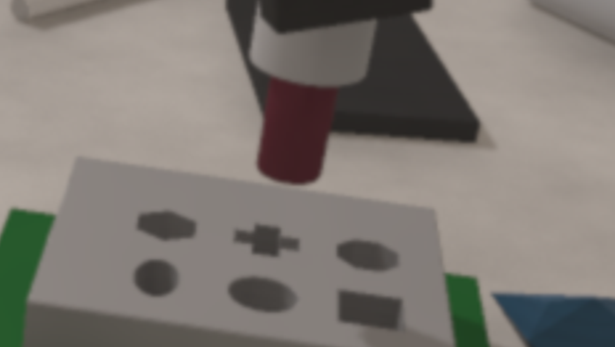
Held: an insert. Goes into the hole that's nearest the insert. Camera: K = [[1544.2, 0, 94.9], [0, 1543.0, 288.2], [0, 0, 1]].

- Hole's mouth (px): [263, 293]
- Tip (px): [288, 171]
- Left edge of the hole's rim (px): [228, 287]
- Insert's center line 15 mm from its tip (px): [303, 89]
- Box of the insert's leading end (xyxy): [257, 157, 319, 185]
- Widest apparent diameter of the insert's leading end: 63 px
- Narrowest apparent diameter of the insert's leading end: 26 px
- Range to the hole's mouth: 27.5 cm
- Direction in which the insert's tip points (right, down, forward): [-0.10, 0.86, 0.49]
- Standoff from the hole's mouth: 23.0 mm
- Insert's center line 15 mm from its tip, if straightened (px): [303, 89]
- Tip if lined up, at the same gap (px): [284, 176]
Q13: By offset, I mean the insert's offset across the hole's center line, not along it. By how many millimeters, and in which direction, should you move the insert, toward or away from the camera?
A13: 2.6 mm toward the camera
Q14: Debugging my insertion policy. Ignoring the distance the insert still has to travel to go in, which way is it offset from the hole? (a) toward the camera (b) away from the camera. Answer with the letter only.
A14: b
